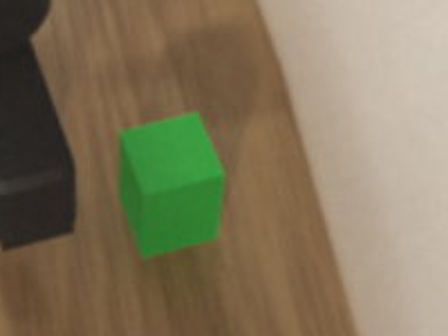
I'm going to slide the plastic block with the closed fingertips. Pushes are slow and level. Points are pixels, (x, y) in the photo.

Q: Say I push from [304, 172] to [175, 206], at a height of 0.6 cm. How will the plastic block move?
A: It slides along with almost no turn.
